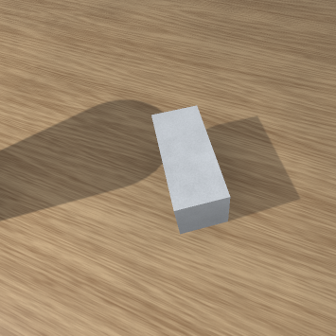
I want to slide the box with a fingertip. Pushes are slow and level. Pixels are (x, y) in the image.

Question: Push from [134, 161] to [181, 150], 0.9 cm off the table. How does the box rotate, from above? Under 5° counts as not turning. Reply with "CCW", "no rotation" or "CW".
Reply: CW
